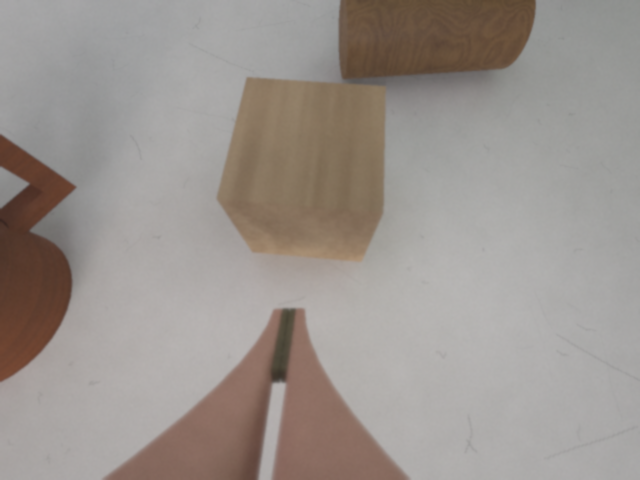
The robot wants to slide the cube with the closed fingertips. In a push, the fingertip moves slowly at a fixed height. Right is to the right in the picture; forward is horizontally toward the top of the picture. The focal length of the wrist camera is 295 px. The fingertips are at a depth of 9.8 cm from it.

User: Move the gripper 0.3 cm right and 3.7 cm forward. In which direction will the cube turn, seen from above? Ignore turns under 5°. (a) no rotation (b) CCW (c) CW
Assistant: a
